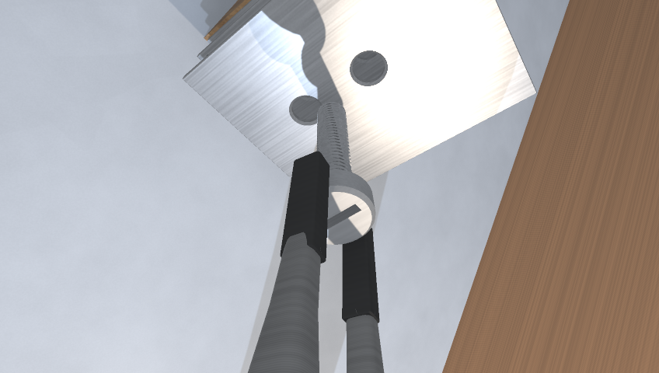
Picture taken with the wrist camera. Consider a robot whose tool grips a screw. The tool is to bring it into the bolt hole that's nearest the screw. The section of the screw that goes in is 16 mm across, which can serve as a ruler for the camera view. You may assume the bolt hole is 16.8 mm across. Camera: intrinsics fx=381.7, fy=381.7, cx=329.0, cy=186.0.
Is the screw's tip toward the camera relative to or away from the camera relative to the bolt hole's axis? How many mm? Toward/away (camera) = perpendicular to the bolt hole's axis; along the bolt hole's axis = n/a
toward, 3.1 mm
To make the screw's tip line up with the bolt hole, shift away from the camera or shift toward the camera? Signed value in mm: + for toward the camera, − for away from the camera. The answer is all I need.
-3.1
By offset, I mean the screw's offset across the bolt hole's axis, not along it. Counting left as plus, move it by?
14.1 mm
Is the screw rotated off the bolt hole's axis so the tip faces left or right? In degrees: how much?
left, 2°
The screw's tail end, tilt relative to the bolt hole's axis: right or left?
right
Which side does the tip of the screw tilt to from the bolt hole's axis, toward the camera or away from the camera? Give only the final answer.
away
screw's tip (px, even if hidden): (331, 113)
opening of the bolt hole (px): (306, 110)
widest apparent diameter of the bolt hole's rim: 30 px
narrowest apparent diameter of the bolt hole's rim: 26 px
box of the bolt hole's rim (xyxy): [291, 97, 321, 123]
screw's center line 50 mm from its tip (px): (333, 166)
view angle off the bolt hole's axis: 32°
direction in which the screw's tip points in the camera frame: [-0.01, -0.62, 0.78]
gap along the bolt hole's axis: 5.7 mm
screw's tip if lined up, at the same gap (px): (305, 116)
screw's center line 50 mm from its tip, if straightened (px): (329, 173)
